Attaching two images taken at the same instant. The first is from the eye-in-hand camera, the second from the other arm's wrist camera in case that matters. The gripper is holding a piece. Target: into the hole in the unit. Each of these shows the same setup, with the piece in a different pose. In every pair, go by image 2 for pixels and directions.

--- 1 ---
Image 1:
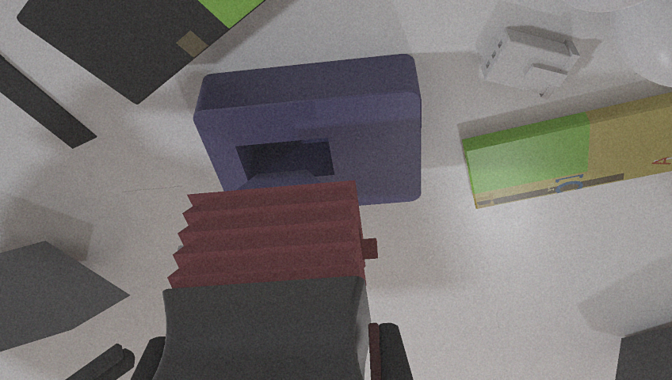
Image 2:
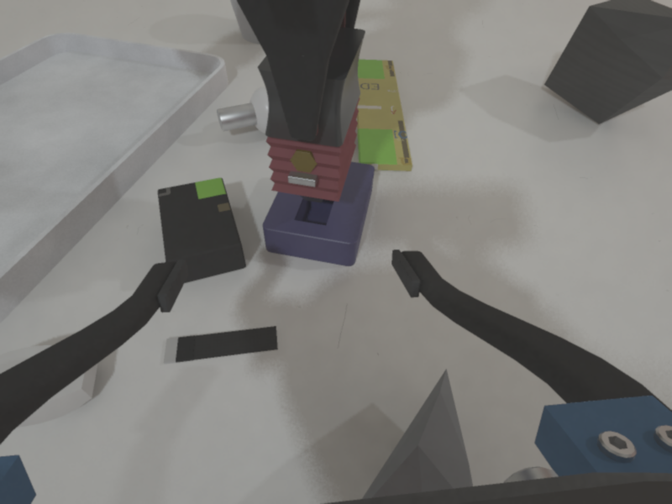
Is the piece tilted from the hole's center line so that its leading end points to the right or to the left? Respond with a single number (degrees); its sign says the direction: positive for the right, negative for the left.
0

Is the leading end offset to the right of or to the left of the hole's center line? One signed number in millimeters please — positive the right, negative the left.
0.0

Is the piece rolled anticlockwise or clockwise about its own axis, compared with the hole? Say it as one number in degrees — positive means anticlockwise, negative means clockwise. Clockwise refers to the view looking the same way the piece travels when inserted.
0

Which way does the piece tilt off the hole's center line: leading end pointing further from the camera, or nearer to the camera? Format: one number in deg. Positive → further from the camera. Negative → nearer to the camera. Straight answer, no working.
0

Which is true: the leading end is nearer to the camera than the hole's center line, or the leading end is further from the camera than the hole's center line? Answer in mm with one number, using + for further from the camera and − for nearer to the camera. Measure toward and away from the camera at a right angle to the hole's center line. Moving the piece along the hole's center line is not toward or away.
0.0

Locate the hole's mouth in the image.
(316,204)

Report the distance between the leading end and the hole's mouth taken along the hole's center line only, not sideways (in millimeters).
7.1 mm

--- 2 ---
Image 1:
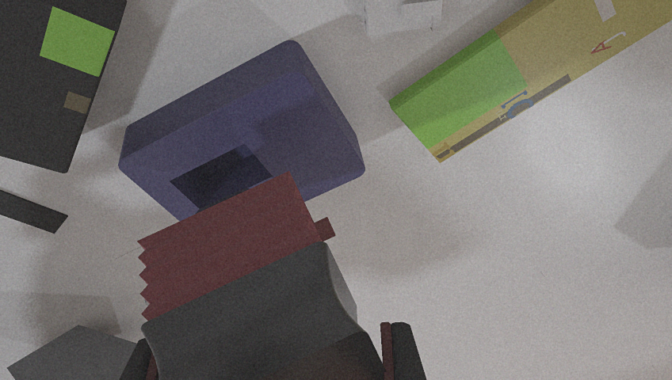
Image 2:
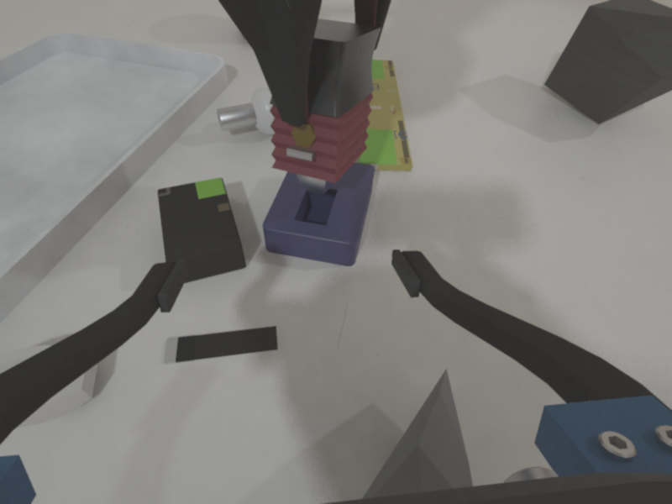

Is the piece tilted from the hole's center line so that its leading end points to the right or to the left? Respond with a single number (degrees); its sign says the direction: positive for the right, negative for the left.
-2

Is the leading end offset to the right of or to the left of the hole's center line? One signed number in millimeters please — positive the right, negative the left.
2.0

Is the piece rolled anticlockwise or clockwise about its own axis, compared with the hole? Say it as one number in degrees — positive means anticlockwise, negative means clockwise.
-10

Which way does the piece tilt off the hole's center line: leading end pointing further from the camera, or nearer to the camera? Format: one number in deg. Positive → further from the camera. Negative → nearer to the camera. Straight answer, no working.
-12

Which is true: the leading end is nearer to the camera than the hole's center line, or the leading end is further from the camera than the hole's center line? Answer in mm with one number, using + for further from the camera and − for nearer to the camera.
0.3

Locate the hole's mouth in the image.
(316,204)

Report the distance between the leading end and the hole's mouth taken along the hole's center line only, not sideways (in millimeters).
9.8 mm

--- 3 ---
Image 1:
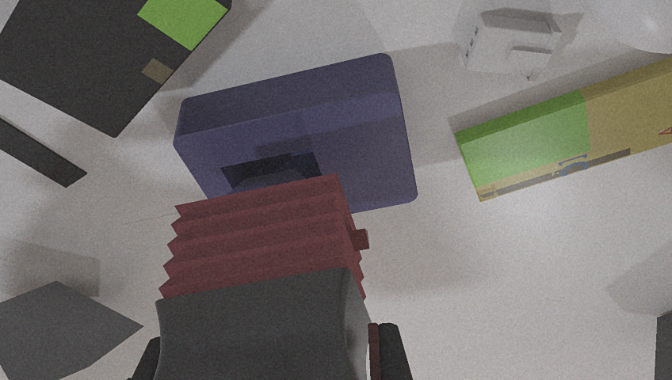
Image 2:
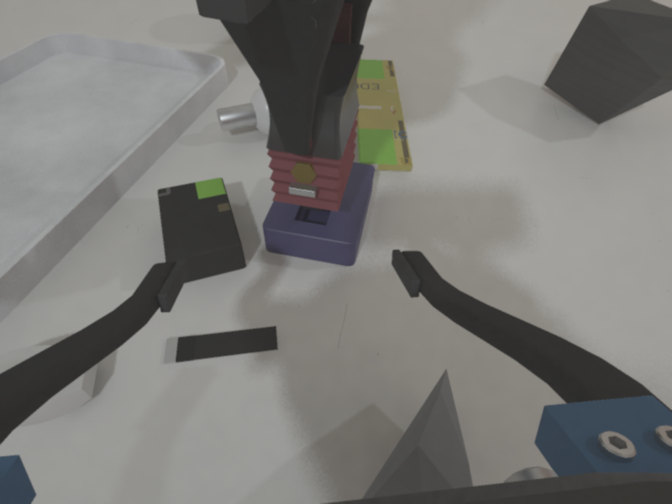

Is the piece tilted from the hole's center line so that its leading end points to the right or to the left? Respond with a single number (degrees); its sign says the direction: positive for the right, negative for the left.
0

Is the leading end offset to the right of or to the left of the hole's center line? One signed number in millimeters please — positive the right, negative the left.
0.0

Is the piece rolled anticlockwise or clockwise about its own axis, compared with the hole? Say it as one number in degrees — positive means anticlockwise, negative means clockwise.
0

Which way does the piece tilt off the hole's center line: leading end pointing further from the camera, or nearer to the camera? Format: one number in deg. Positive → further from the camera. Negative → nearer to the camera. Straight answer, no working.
0

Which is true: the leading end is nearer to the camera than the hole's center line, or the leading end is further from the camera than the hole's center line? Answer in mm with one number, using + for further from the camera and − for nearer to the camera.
-0.1

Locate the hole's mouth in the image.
(316,204)

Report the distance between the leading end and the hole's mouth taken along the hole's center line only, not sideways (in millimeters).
2.2 mm

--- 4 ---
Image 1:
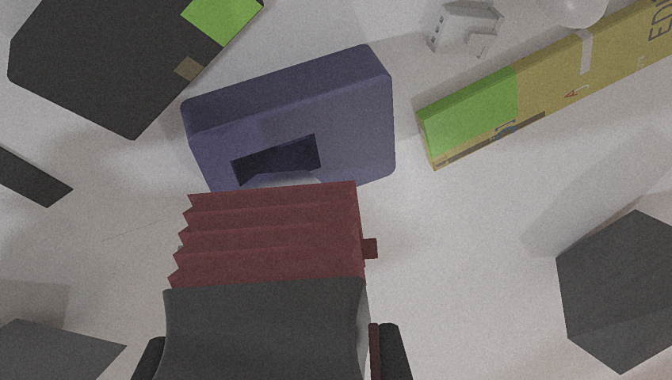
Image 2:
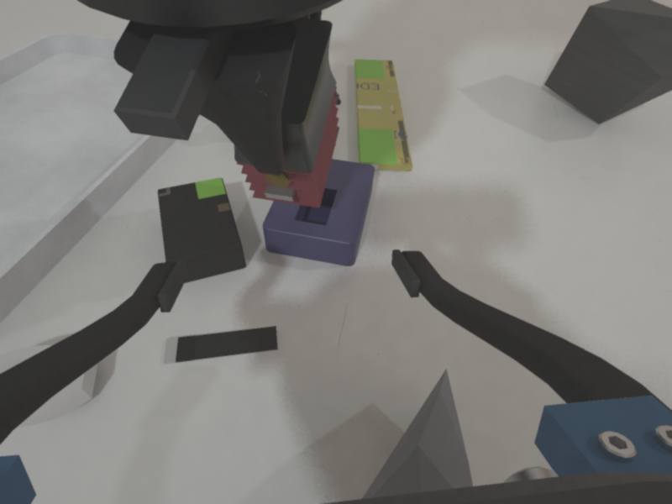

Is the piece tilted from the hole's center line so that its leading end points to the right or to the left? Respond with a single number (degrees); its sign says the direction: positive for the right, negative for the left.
6

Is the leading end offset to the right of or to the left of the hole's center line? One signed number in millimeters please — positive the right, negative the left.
-6.0

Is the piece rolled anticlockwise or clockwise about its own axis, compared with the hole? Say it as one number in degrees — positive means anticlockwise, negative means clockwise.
0

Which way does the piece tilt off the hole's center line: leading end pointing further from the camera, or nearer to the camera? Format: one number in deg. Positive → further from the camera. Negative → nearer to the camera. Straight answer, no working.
18

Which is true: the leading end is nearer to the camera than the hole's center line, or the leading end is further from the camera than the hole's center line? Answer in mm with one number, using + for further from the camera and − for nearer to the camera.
1.4

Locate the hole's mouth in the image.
(316,204)

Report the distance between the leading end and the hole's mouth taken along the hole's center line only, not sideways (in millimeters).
12.4 mm
